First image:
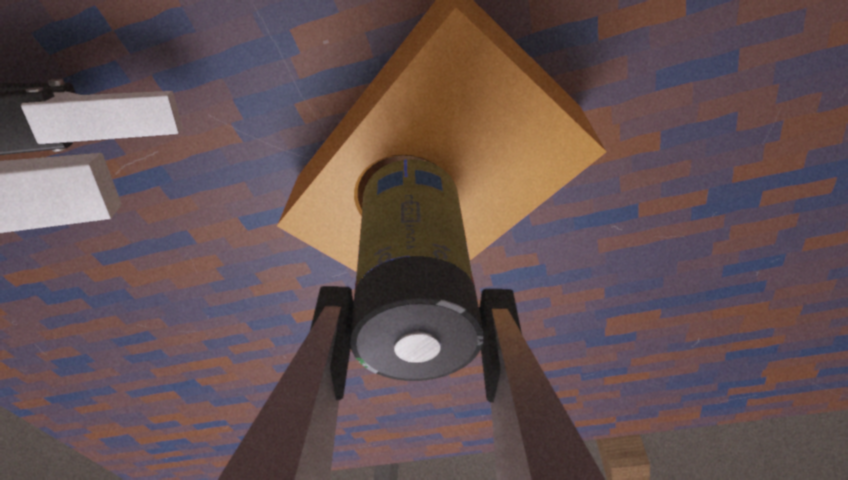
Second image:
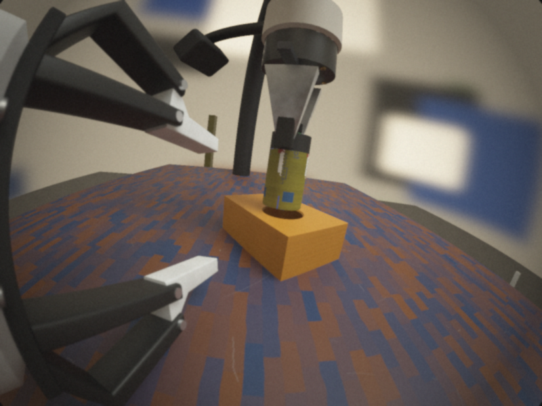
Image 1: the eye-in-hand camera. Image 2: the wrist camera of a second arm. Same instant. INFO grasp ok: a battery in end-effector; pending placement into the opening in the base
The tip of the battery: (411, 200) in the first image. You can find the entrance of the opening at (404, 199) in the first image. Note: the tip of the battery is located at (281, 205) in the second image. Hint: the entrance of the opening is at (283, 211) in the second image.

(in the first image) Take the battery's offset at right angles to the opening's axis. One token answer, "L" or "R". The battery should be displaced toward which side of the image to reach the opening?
L
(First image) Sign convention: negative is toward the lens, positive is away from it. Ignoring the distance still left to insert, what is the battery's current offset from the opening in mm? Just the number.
-3
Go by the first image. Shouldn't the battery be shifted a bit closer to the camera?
No
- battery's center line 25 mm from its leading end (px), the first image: (413, 247)
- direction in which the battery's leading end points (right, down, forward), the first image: [-0.05, -0.65, 0.76]
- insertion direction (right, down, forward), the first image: [0.02, -0.65, 0.76]
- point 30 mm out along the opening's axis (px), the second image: (288, 177)
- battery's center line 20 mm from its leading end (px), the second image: (284, 182)
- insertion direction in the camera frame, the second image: [-0.12, 0.96, 0.27]
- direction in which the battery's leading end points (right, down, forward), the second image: [-0.14, 0.97, 0.21]
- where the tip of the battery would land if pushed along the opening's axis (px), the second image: (280, 210)
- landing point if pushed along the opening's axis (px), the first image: (411, 193)
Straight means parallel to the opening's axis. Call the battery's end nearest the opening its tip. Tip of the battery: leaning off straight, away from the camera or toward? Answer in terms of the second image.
Toward
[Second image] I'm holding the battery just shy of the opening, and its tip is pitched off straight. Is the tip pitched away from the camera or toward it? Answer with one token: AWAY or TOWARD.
TOWARD
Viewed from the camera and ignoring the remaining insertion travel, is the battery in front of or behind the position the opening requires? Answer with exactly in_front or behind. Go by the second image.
behind
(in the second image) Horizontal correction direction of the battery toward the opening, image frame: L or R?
R
